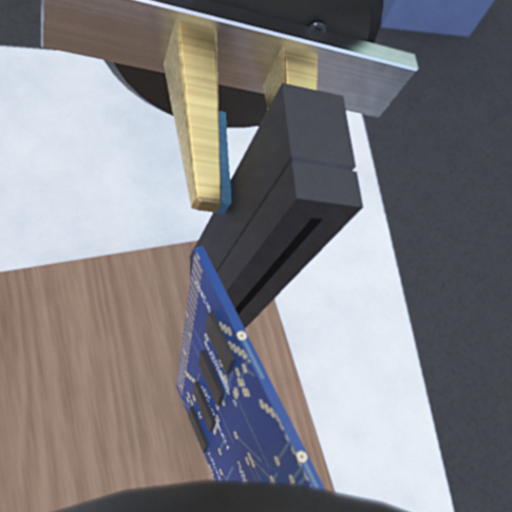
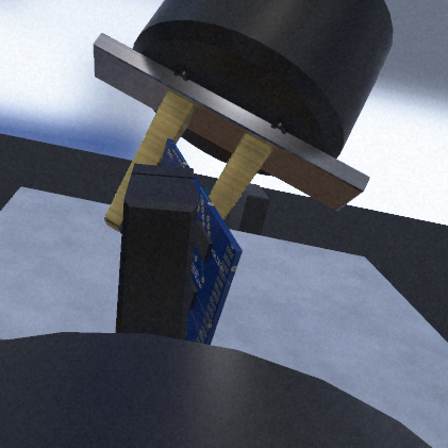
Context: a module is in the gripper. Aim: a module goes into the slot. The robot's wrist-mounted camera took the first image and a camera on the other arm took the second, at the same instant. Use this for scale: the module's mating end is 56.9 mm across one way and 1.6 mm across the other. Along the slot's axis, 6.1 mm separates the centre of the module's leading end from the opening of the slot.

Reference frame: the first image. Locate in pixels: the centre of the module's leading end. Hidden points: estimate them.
[186, 329]
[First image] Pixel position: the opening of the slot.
[258, 286]
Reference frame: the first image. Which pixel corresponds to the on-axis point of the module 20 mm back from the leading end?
[223, 411]
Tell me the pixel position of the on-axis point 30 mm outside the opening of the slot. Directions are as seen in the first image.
[271, 432]
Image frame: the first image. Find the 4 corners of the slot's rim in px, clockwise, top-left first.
[310, 218], [322, 220], [224, 330], [216, 330]
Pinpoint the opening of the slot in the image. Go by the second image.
[151, 316]
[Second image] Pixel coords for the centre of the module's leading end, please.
[205, 352]
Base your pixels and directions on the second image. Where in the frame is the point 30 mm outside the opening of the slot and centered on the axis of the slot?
[156, 259]
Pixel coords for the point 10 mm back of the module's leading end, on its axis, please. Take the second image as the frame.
[192, 321]
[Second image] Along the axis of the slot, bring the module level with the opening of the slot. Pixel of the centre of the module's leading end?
[206, 368]
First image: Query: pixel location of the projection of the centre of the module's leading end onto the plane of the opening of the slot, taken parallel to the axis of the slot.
[186, 302]
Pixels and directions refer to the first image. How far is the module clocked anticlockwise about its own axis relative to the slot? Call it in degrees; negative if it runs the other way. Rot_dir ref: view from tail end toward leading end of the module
7
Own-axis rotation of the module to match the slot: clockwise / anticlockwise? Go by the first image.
clockwise
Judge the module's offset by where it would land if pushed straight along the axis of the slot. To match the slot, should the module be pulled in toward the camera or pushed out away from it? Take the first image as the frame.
Pulled in
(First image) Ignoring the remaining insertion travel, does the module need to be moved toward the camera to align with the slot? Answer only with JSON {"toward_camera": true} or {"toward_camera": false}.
{"toward_camera": true}
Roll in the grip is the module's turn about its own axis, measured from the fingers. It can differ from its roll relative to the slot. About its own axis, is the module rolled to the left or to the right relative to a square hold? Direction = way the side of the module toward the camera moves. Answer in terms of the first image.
right
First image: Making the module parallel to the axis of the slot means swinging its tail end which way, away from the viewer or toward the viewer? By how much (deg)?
8 degrees away
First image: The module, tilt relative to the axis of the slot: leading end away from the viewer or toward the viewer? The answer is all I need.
away
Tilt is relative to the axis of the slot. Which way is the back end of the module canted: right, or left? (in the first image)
It's canted right.
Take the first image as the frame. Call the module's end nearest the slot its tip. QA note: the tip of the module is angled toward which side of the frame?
Left
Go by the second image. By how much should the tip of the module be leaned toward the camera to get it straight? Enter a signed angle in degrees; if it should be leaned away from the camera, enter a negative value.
15°
